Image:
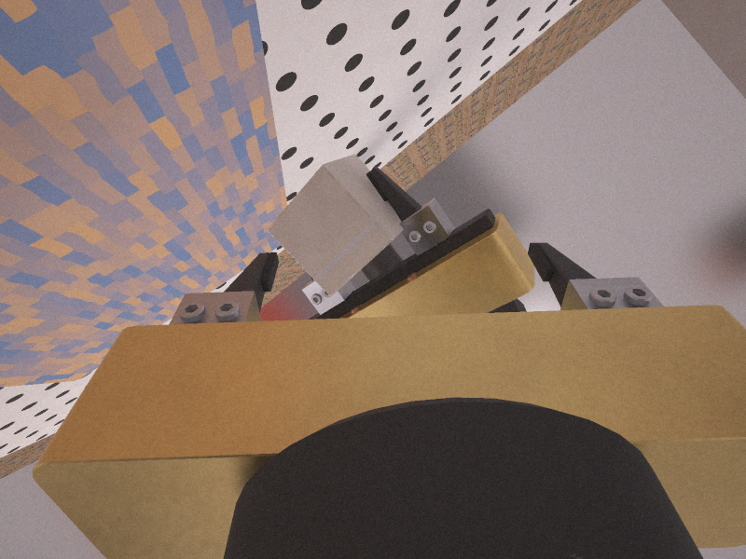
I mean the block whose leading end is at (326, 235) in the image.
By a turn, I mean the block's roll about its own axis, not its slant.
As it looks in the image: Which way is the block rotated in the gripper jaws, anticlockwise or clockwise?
anticlockwise

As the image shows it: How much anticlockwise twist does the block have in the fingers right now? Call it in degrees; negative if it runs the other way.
+9

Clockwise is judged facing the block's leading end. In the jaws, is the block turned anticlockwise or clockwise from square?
anticlockwise

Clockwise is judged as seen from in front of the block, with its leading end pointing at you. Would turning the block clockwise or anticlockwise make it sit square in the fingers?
clockwise
